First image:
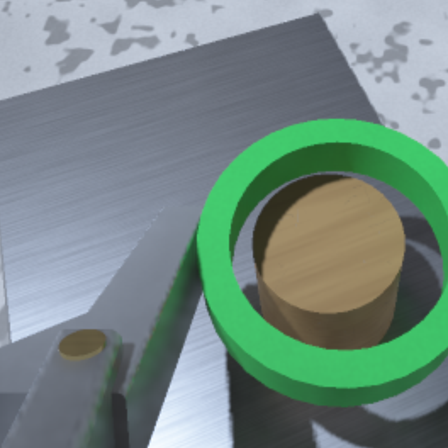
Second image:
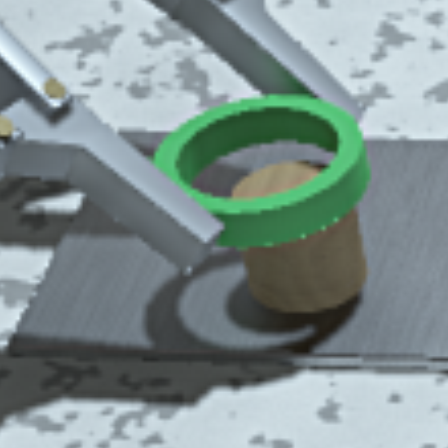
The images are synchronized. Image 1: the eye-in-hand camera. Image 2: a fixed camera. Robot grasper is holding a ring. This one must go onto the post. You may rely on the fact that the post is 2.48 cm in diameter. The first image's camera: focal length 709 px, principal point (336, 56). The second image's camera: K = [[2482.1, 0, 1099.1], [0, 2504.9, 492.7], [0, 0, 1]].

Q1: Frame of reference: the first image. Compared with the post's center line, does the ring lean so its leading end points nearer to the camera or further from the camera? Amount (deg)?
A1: Further, 2°

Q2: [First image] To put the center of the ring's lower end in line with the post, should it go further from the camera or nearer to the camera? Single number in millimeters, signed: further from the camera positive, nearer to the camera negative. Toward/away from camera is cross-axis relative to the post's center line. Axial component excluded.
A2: 4.7

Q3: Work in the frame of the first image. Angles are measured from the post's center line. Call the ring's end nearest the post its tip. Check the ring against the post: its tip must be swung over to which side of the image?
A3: Right

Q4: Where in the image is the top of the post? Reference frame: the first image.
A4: (328, 238)

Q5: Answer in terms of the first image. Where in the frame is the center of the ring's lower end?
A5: (338, 261)

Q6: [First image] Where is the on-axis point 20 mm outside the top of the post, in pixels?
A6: (328, 169)

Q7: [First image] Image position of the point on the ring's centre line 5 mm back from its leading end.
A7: (340, 247)

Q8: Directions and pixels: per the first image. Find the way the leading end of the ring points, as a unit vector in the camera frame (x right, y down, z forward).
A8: [-0.05, 0.66, 0.75]

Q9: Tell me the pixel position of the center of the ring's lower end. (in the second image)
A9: (267, 187)

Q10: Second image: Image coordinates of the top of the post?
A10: (292, 194)

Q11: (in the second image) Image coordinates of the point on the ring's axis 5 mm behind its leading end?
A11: (262, 167)

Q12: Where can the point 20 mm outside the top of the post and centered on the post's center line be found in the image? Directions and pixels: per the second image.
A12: (276, 111)

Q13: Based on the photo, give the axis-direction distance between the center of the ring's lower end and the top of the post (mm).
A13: 1.2 mm

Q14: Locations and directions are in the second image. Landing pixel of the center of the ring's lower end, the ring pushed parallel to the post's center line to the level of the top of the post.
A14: (268, 192)

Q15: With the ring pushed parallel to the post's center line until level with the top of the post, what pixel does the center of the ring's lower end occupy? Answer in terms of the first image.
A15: (338, 265)
